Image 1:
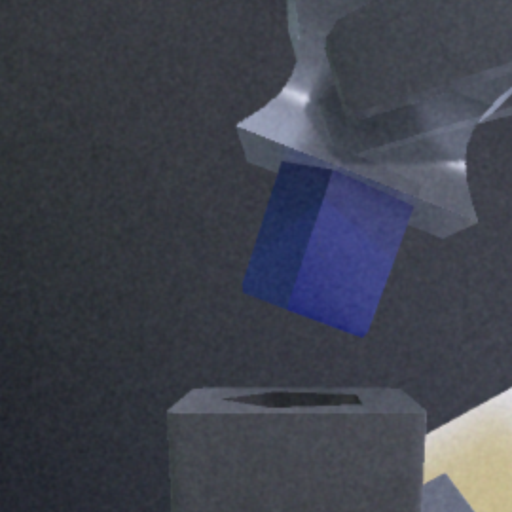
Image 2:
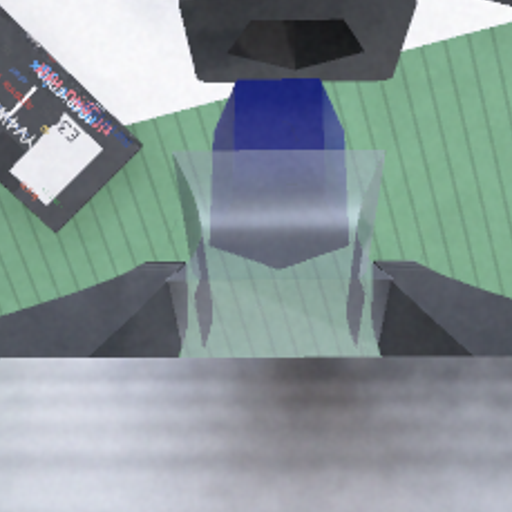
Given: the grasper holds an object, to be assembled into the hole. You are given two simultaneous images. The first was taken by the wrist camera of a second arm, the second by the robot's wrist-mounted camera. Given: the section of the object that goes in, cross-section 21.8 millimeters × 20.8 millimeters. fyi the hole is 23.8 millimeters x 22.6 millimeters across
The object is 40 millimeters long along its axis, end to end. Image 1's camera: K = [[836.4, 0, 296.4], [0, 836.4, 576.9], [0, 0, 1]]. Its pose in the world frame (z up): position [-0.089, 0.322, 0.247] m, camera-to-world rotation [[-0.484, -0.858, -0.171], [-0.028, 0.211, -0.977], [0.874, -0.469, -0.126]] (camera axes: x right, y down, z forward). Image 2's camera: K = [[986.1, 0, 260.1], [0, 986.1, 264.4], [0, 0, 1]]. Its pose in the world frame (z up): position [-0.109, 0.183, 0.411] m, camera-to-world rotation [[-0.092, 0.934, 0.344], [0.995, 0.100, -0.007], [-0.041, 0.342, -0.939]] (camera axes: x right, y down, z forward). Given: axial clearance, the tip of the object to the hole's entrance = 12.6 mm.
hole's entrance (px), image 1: (296, 399)
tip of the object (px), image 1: (307, 317)
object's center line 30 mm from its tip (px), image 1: (376, 119)
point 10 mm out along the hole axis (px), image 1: (296, 334)
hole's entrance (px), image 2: (296, 44)
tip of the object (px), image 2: (278, 113)
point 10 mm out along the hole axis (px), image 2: (296, 101)
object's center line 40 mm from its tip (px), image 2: (279, 335)
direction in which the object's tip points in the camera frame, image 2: [0.01, -0.88, 0.48]
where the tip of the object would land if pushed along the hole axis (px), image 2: (278, 40)
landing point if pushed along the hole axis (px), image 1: (307, 397)

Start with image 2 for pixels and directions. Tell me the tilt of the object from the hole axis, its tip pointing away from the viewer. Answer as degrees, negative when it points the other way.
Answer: +20

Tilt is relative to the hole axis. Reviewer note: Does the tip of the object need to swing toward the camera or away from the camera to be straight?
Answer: The tip needs to swing 20° toward the camera.

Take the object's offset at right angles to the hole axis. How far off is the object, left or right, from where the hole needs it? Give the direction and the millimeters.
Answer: 3.0 mm left

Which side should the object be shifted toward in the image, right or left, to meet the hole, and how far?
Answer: Right, 3.0 mm

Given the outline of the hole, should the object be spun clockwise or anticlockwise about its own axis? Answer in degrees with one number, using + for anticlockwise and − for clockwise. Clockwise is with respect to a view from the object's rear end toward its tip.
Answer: 0

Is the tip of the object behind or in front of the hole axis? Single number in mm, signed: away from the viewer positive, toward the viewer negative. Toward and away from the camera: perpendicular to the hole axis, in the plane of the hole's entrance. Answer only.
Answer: -1.8

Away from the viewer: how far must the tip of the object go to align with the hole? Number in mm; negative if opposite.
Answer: +1.8

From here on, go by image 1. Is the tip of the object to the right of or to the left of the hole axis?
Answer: right
